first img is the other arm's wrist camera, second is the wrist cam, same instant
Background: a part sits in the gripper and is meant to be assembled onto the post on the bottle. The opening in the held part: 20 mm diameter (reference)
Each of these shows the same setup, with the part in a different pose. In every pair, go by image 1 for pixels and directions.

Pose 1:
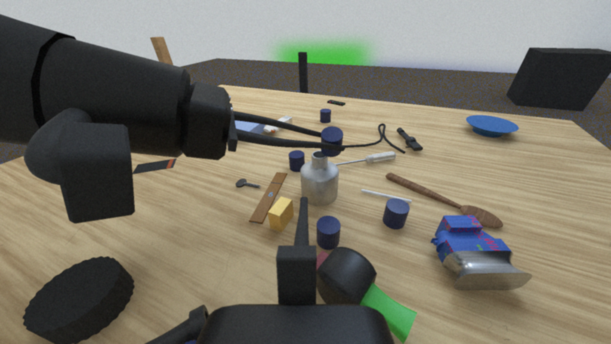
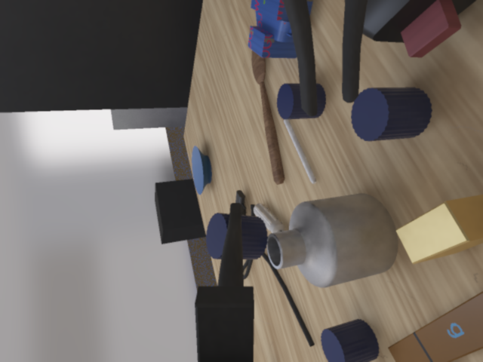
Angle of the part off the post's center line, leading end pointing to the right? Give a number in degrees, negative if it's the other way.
0
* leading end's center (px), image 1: (331, 149)
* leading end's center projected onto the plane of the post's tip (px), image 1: (331, 153)
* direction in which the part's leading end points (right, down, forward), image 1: [0.05, 0.60, 0.80]

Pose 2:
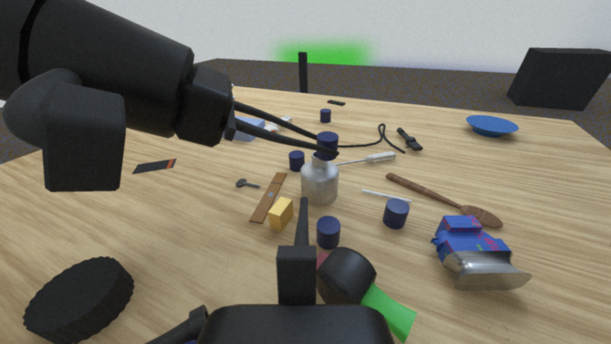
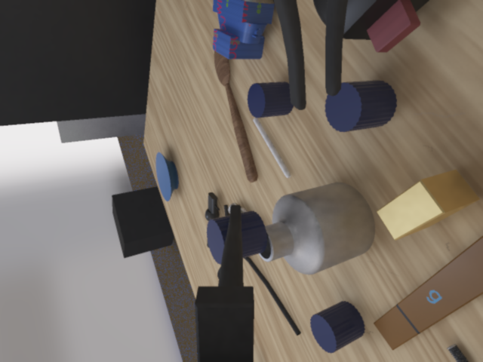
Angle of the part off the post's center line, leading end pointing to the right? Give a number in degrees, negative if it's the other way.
-2
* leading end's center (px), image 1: (326, 155)
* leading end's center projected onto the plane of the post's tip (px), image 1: (326, 155)
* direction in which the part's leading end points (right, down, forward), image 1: [0.00, 0.80, 0.60]

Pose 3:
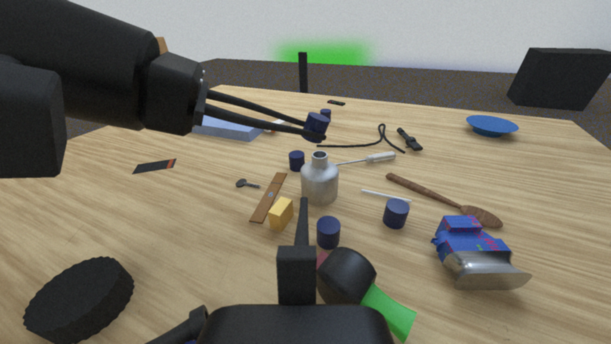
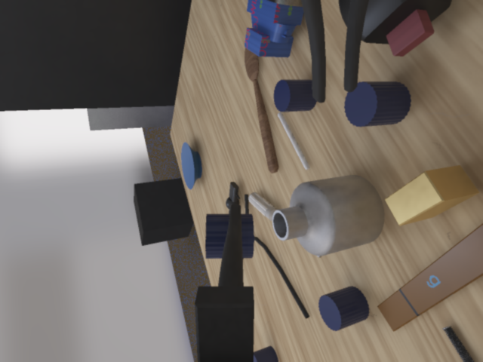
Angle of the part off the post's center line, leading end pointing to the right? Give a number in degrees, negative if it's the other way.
-20
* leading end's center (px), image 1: (311, 138)
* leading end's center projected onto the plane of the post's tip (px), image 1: (311, 157)
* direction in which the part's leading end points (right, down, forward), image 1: [-0.32, 0.82, 0.48]

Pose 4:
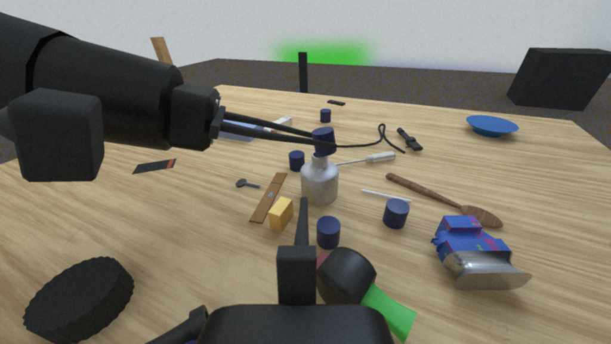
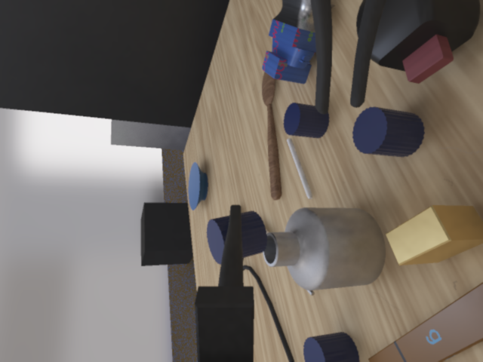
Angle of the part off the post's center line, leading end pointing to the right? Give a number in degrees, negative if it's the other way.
10
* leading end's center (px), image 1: (326, 151)
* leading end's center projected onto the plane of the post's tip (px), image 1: (325, 157)
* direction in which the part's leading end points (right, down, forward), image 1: [0.20, 0.85, 0.48]

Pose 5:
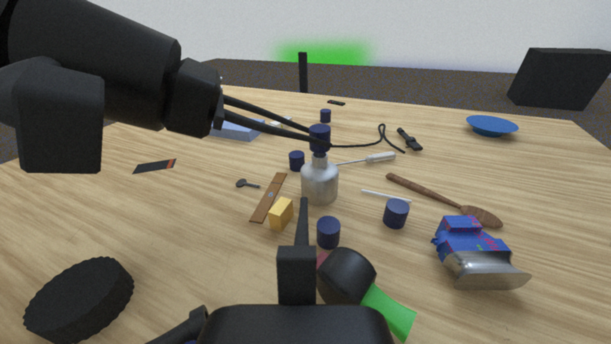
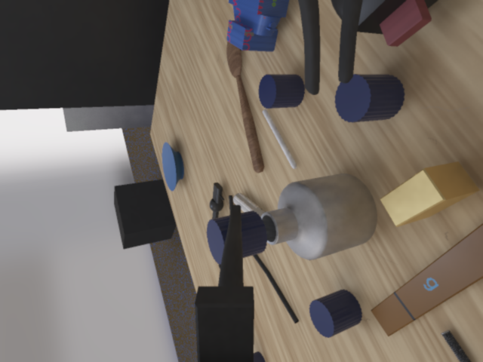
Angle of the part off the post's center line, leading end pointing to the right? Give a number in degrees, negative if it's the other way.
0
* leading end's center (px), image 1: (319, 148)
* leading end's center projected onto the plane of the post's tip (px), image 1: (319, 154)
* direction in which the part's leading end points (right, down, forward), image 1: [0.03, 0.81, 0.58]
